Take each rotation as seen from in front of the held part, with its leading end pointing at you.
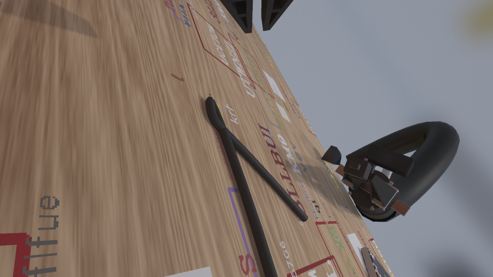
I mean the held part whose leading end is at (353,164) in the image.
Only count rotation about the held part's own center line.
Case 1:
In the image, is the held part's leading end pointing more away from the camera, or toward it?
Toward
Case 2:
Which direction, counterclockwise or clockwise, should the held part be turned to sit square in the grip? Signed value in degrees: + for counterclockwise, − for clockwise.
-13
